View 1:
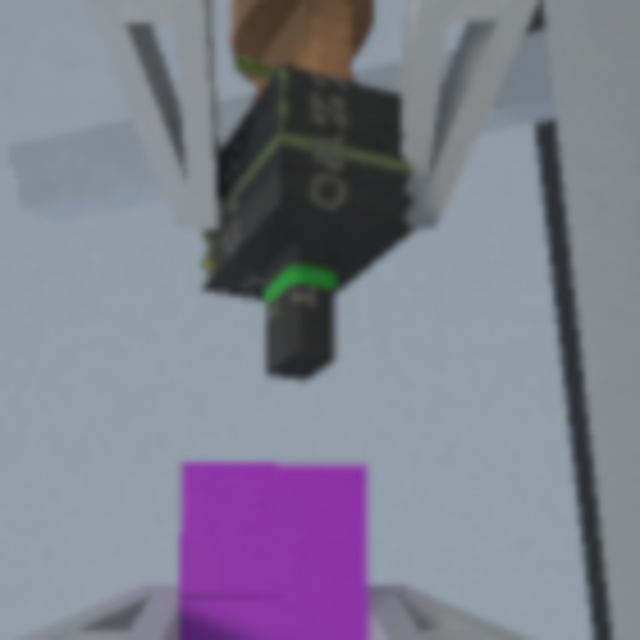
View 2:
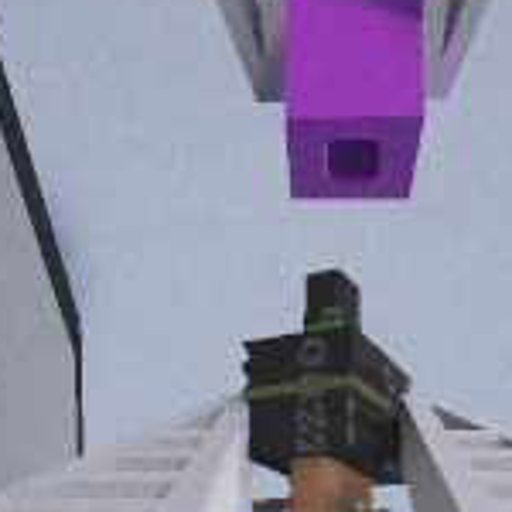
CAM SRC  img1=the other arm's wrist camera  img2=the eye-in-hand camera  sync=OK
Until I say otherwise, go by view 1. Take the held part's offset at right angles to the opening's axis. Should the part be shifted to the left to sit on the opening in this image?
Yes
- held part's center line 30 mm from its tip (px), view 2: (333, 468)
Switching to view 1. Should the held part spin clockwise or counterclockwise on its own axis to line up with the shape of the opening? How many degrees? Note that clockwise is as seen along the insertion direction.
clockwise, 24 degrees
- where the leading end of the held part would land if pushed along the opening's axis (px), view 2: (333, 185)
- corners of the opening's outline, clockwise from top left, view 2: (327, 141), (379, 141), (375, 180), (327, 181)
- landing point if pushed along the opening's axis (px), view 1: (299, 503)
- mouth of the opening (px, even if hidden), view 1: (275, 489)
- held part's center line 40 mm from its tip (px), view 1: (301, 58)
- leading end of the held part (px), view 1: (299, 368)
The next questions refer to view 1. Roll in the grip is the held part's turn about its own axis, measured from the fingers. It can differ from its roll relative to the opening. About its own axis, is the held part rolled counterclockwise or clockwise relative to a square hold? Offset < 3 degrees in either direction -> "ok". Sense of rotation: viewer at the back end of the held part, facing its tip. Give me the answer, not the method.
counterclockwise
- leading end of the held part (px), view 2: (333, 283)
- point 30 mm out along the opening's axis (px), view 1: (276, 242)
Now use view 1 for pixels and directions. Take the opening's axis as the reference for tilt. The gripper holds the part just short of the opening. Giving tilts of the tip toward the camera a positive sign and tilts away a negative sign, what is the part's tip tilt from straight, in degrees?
-2°
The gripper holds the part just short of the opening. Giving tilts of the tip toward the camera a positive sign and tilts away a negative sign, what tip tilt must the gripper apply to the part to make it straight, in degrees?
+2°
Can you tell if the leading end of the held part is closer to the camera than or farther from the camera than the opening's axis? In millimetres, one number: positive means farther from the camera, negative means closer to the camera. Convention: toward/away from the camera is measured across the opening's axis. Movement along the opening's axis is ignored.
7
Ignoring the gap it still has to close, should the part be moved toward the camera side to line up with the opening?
Yes
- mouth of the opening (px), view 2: (352, 162)
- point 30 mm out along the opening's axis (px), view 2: (353, 346)
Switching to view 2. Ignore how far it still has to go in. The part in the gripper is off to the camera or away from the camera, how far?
Away from the camera, 7 mm.
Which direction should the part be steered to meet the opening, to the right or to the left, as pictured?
It should be steered to the right.
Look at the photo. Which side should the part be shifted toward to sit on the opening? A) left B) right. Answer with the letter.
B
